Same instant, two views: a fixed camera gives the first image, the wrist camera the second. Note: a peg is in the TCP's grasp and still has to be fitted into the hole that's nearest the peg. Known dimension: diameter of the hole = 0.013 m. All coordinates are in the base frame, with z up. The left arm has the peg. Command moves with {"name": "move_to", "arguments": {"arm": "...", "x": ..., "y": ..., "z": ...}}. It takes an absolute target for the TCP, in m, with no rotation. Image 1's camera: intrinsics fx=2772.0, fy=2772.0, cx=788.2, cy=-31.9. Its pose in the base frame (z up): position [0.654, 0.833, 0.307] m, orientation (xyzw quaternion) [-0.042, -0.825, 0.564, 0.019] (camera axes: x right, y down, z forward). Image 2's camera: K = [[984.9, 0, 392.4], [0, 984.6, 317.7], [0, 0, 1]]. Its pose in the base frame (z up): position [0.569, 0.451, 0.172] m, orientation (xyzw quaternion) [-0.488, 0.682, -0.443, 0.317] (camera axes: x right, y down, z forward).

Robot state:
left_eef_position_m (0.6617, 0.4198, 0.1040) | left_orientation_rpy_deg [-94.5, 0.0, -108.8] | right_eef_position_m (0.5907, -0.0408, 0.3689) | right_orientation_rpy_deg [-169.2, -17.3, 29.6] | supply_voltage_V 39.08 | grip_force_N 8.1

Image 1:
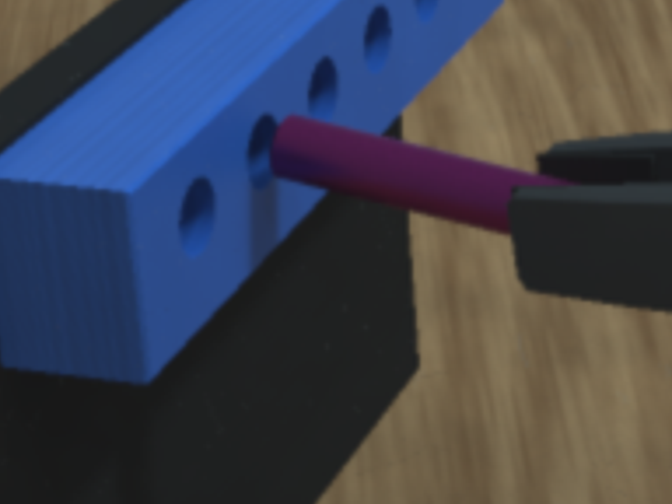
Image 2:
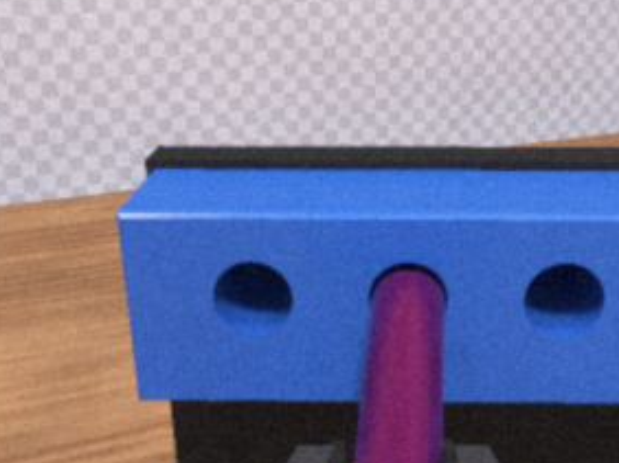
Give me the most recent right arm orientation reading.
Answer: [-169.2, -17.3, 29.6]
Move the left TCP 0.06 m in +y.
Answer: {"name": "move_to", "arguments": {"arm": "left", "x": 0.6617, "y": 0.4798, "z": 0.1040}}
